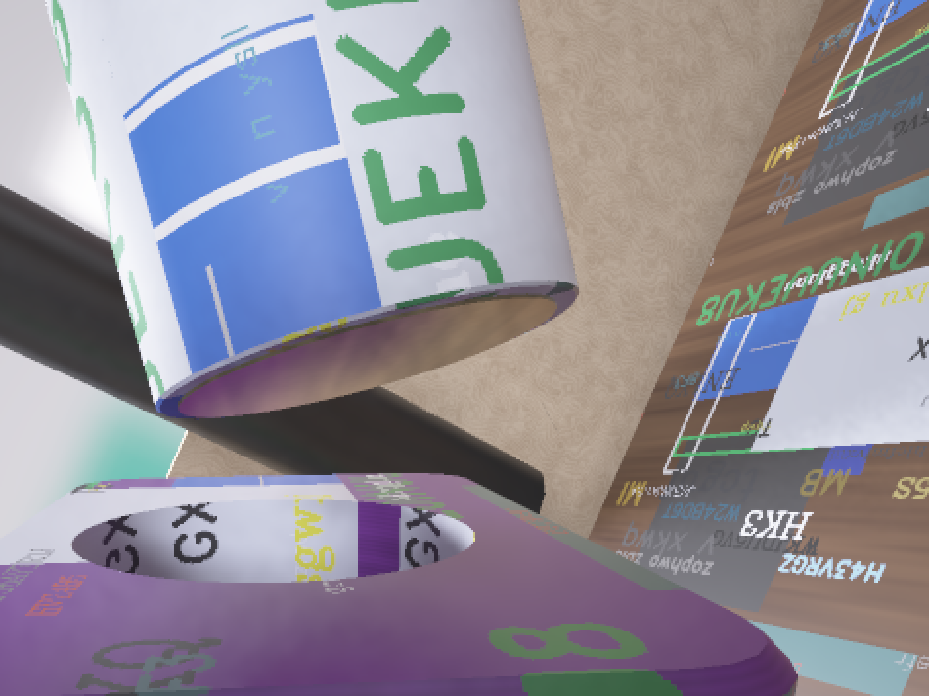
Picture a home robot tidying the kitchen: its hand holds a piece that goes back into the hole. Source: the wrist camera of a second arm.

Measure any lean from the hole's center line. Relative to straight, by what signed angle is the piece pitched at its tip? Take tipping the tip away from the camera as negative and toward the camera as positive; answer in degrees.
+9°
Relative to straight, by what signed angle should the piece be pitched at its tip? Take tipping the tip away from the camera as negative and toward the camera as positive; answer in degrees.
-9°
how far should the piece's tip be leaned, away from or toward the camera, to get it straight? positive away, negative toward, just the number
+9°
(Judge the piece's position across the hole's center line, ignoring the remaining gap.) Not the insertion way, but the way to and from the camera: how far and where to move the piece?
5.3 mm farther from the camera
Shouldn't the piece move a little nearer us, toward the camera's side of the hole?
No
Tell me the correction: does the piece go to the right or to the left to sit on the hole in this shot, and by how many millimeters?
To the left, 6.0 millimeters
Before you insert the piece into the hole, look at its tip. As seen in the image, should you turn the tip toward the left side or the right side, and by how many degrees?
The left side, 14 degrees
